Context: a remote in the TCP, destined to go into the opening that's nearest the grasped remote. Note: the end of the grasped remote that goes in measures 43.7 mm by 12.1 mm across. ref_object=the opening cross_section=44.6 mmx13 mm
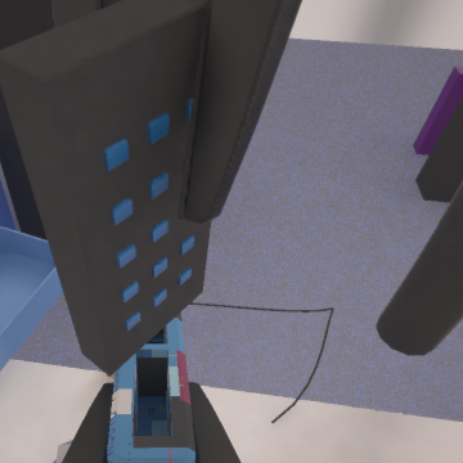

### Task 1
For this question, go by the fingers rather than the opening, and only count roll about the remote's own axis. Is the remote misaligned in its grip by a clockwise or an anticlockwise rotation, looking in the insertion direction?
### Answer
Clockwise
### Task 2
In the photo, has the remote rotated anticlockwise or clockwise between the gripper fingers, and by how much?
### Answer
It has rotated 11° clockwise between the fingers.
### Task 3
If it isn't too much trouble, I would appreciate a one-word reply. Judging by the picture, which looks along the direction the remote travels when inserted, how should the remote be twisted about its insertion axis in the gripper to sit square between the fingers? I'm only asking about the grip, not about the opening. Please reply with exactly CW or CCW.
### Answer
CCW
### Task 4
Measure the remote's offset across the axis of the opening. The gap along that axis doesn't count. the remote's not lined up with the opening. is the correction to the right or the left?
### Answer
to the right
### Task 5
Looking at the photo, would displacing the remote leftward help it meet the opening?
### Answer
No
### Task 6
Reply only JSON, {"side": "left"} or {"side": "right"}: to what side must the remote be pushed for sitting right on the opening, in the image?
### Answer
{"side": "right"}
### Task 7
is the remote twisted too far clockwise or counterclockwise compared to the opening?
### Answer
clockwise
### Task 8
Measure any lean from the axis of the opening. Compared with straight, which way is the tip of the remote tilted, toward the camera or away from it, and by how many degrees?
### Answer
Away from the camera, 19°
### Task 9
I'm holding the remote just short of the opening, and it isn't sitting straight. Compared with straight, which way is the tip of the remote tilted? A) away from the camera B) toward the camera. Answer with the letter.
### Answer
A
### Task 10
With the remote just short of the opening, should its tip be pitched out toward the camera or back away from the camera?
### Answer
Out toward the camera
